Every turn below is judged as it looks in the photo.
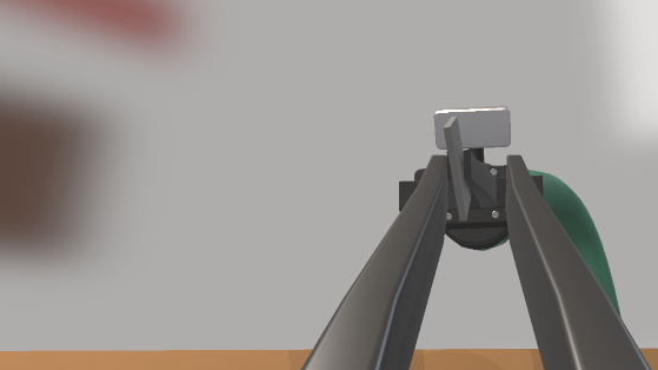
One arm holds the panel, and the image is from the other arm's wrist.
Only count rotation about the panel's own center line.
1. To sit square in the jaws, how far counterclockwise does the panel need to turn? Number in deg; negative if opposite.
-6
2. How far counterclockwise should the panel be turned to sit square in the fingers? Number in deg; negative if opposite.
-6
